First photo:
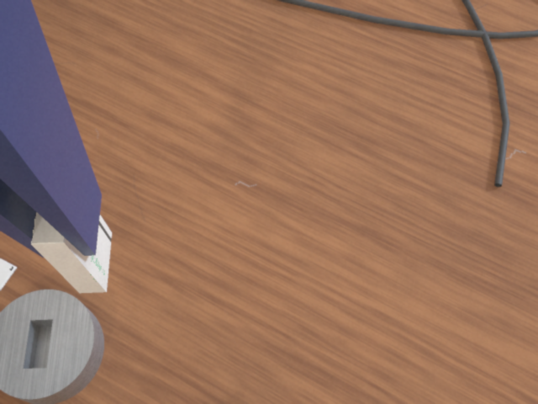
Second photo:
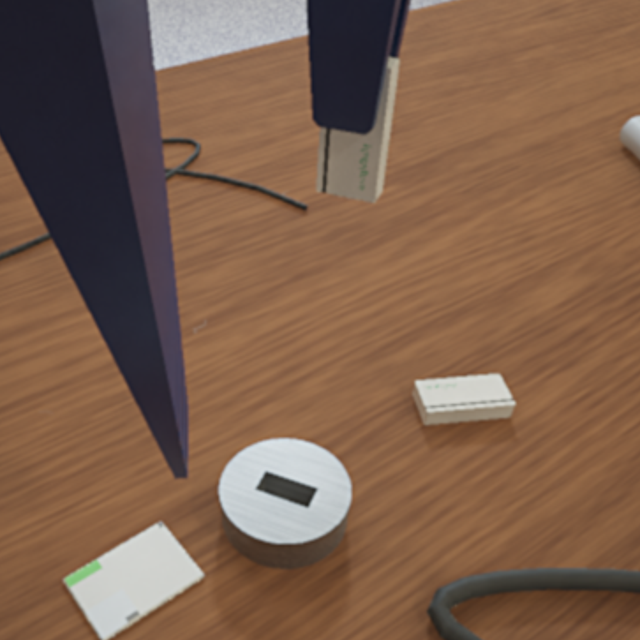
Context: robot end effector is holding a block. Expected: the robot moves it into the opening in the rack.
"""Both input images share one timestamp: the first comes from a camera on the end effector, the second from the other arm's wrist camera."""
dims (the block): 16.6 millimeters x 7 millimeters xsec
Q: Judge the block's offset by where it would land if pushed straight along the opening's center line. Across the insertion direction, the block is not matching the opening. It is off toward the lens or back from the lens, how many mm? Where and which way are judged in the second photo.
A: Back from the lens, 42.3 mm.
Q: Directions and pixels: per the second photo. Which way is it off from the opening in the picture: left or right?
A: Right
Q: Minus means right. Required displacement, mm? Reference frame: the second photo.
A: 12.2 mm
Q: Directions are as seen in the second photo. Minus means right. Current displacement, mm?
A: -12.2 mm
